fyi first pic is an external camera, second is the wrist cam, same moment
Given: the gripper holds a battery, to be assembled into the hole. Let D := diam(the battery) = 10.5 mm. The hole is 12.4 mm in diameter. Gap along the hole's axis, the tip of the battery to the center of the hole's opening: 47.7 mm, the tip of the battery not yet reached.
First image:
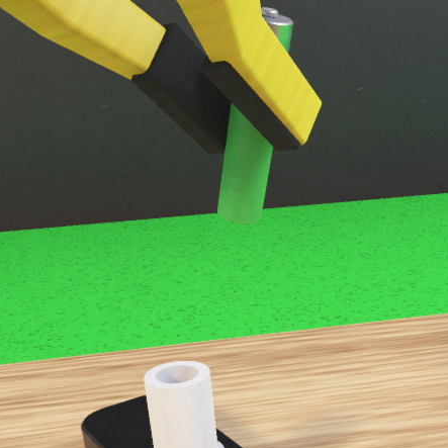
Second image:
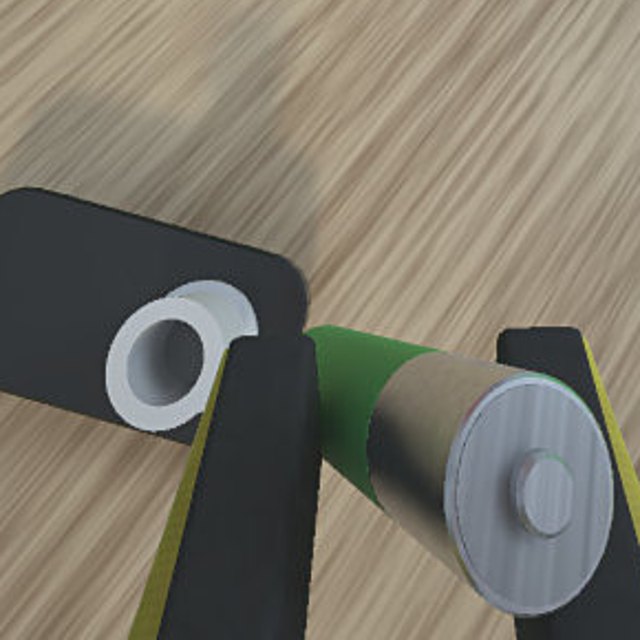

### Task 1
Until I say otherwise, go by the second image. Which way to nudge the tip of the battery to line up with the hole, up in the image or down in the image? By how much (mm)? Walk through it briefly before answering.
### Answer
Tip at (322, 380), hole at (165, 361)
Gap along the axis ≈ 47.7 mm
Pushed straight in, it lands at (332, 337)
Its miss has a component of 22.1 px up in the image
Scale that way ≈ 6.99 px/mm
Offset = 22.1 / 6.99 = 3.2 mm
Answer: Down, 3.2 mm
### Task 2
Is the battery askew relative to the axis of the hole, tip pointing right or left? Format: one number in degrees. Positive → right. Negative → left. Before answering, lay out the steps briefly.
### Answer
Tip at (322, 380)
30 mm back along its center line: (433, 436)
If it were straight, that would be at (307, 448)
The difference has a component of 126.1 px right
At about 14.44 px/mm, that's 126.1 / 14.44 = 8.7 mm
Its rear end leans asin(8.7 / 30) = 17° that way, so its tip points left
Answer: -17
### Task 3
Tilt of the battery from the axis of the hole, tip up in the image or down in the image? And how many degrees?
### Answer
0 degrees
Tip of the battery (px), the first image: (239, 215)
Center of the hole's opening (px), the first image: (177, 374)
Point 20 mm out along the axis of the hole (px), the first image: (168, 308)
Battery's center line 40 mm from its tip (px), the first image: (265, 36)
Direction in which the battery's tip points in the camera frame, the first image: [-0.17, 0.81, 0.56]
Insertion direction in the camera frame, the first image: [0.05, 0.91, 0.40]
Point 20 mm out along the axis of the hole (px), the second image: (130, 380)
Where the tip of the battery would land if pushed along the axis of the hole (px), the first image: (253, 394)
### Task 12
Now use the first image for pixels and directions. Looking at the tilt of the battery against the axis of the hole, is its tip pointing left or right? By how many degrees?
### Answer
Left, 11 degrees
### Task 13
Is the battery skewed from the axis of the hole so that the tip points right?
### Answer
No
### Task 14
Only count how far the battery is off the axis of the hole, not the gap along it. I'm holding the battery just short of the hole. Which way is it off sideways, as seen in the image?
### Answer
Right.
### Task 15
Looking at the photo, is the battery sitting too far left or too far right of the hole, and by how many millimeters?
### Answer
Too far right, 20.2 mm
